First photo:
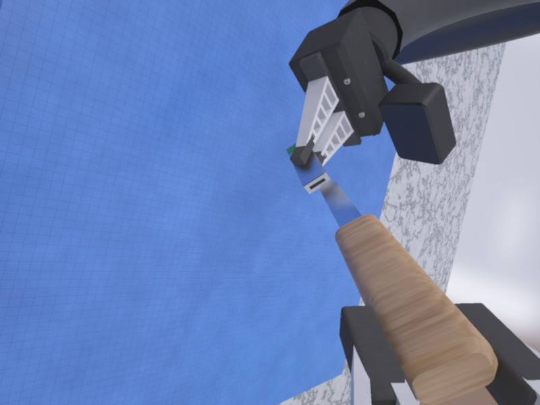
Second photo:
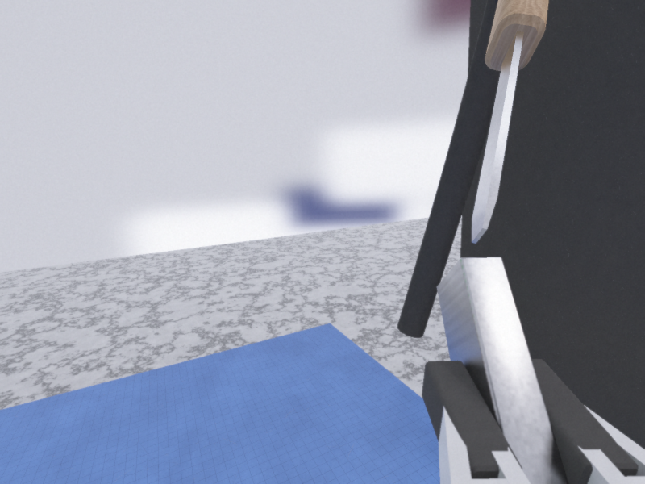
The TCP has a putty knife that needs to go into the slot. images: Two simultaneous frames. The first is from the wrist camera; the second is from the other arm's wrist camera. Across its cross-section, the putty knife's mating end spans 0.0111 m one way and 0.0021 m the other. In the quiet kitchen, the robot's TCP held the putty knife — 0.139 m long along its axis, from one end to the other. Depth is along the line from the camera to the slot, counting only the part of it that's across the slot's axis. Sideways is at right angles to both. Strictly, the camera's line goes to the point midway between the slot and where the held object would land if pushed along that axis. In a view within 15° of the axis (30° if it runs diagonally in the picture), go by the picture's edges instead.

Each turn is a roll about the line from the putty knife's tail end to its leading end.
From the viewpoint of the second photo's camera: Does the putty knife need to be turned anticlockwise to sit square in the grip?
Yes

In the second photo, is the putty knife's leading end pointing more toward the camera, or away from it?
Toward
